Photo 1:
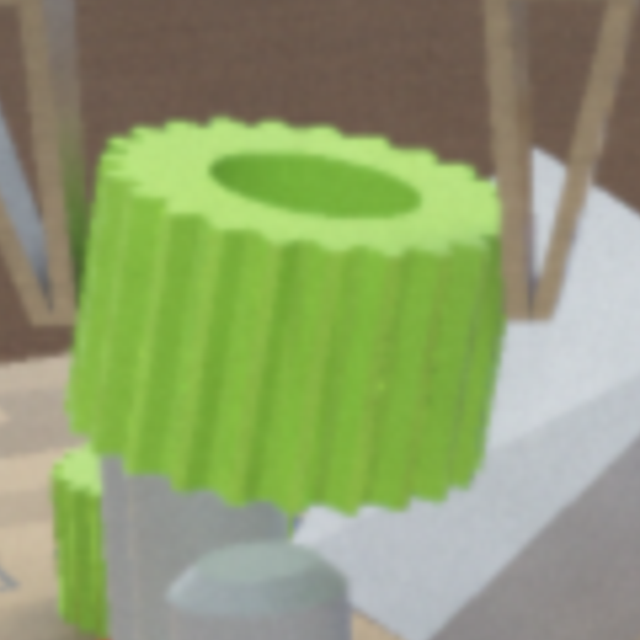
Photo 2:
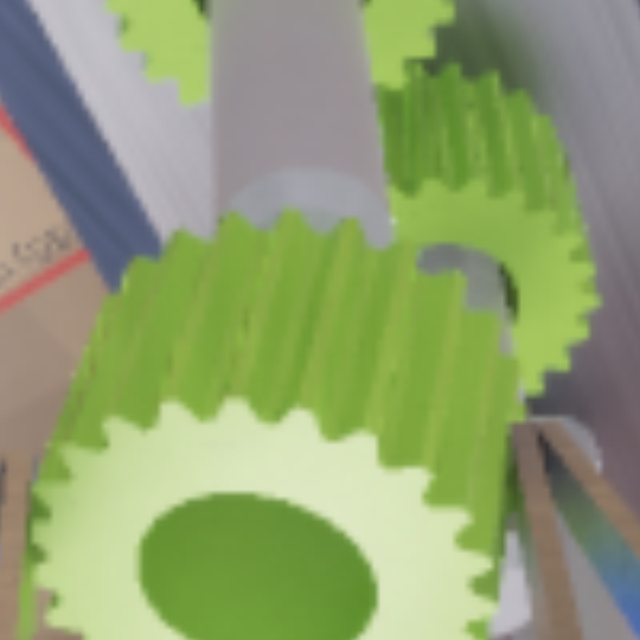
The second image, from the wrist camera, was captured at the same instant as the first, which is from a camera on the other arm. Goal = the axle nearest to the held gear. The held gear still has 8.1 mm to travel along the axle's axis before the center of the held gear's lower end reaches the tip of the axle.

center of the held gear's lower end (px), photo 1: [275, 435]
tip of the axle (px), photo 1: [257, 561]
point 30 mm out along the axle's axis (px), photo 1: [233, 161]
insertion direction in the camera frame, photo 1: [0.02, 0.98, 0.20]
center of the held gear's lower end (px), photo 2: [306, 387]
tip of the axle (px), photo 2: [305, 258]
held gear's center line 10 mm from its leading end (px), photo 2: [281, 482]
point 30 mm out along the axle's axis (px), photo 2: [331, 558]
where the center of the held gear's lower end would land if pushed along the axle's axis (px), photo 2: [300, 314]
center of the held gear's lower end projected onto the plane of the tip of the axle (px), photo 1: [281, 538]

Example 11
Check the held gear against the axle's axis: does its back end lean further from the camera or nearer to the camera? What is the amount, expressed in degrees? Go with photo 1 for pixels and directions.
4° nearer

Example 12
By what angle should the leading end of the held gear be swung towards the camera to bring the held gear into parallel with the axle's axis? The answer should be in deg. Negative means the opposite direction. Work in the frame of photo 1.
4

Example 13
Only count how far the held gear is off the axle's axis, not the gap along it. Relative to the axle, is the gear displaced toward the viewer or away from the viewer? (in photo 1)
Away from the viewer

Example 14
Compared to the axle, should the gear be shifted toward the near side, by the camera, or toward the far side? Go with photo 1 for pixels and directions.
Toward the near side, 4.9 mm.

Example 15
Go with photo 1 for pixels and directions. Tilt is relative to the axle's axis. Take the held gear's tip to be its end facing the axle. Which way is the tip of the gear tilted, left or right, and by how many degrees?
Left, 12 degrees

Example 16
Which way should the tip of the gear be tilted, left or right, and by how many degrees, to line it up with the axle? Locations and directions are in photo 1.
Right, 12 degrees
